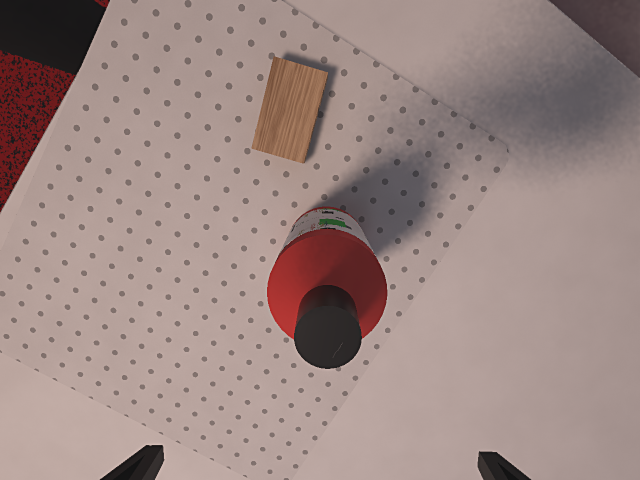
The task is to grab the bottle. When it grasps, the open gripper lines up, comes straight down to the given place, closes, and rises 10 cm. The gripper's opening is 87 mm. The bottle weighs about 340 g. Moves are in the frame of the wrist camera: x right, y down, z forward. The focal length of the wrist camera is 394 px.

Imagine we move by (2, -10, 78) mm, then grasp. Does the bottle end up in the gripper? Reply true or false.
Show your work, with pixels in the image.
Open fingertips: (233, 342) and (416, 346)
Their height above the table: 158 mm
Way in: clear.
The fingers overlap it by 22 mm from their tips.
They meet a corner or a slope.
That's too steep for friction to hold.
Answer: false

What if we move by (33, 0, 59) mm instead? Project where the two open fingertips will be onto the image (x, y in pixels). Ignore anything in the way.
(295, 378) and (499, 381)

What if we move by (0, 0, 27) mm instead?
(194, 410) and (446, 415)

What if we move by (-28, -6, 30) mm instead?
(118, 389) and (364, 394)

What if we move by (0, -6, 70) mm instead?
(224, 355) and (416, 358)

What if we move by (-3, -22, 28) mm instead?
(187, 346) and (437, 350)
